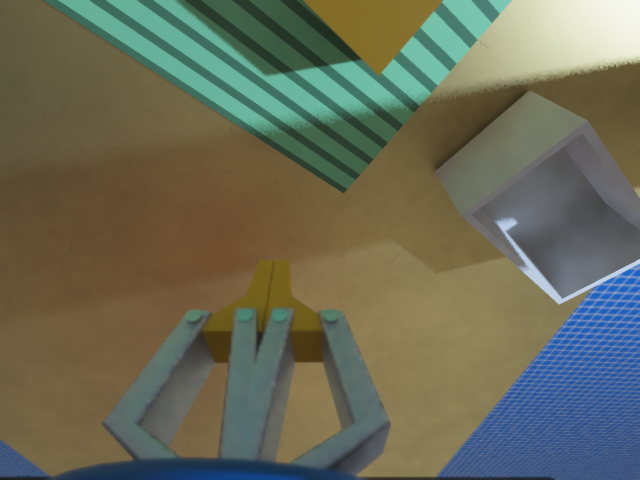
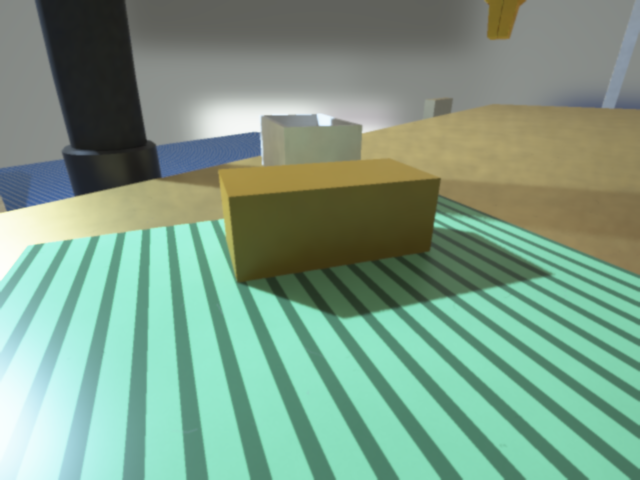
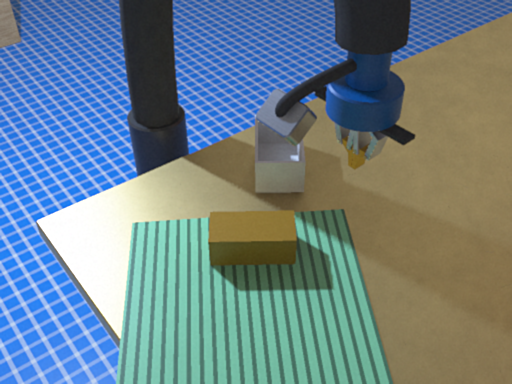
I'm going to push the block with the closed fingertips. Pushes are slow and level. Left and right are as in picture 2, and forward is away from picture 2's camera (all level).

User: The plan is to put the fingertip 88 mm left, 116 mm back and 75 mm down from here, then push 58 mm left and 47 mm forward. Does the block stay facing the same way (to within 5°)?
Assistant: No.
